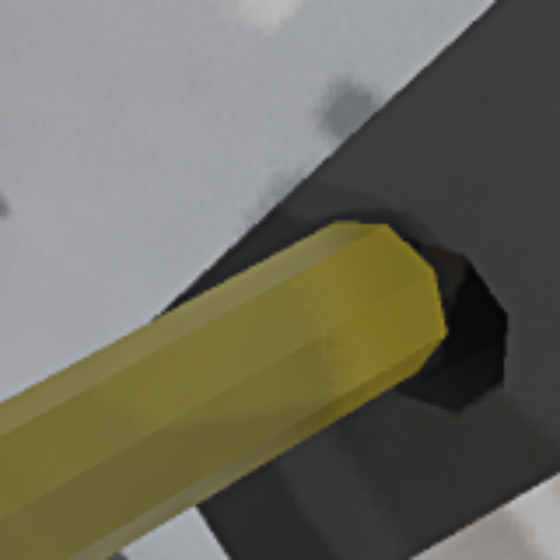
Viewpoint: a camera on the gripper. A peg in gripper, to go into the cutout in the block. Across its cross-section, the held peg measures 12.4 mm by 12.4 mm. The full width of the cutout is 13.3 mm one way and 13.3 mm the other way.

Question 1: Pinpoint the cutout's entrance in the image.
(427, 329)
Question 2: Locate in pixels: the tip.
(376, 296)
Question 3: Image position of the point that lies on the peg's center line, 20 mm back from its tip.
(194, 400)
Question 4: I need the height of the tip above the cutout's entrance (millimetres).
3.0
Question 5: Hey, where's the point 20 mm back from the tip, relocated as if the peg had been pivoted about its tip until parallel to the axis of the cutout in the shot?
(202, 376)
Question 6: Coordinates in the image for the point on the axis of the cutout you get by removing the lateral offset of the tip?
(403, 340)
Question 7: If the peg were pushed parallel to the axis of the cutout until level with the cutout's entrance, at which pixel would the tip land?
(400, 285)
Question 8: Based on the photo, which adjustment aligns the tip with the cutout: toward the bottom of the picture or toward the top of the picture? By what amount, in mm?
4.0 mm down
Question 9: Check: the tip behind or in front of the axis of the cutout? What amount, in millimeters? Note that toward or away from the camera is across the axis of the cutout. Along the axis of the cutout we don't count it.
0.4 mm behind
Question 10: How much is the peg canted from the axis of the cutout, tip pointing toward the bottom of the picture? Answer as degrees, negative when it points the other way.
-4
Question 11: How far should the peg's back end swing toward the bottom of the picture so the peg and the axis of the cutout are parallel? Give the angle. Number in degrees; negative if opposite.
-4
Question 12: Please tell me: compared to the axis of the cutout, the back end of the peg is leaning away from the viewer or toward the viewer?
away
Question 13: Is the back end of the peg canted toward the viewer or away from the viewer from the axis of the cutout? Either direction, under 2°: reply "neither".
away
